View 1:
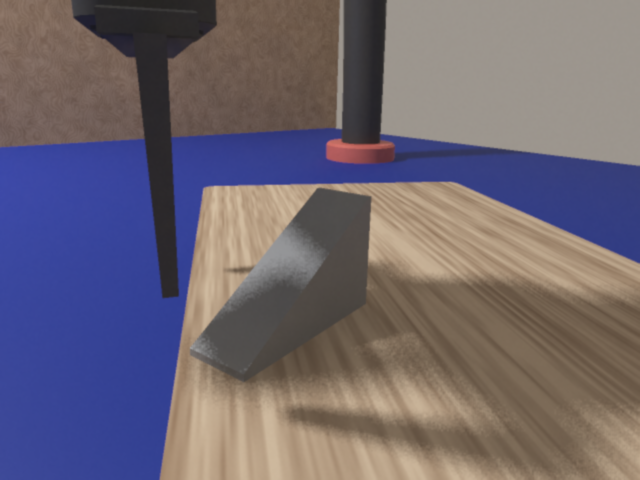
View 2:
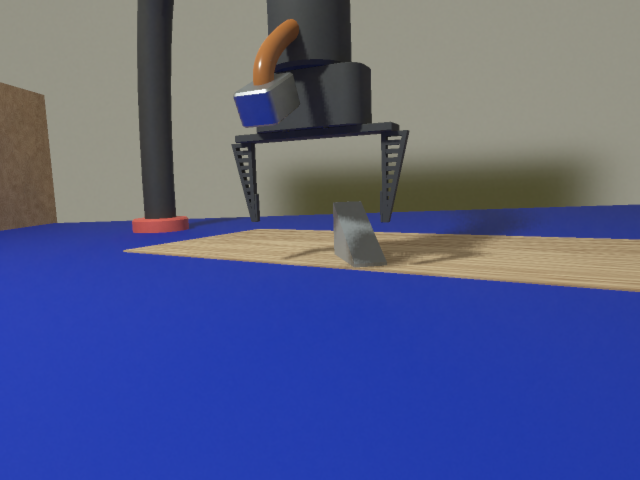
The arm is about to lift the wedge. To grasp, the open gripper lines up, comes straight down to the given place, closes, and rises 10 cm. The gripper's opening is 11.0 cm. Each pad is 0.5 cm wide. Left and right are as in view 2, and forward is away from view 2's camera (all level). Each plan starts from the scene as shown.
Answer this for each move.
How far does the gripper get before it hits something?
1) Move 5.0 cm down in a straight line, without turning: About 3.8 cm
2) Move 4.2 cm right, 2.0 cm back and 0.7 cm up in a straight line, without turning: All the way
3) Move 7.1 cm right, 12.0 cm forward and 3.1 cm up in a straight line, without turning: All the way
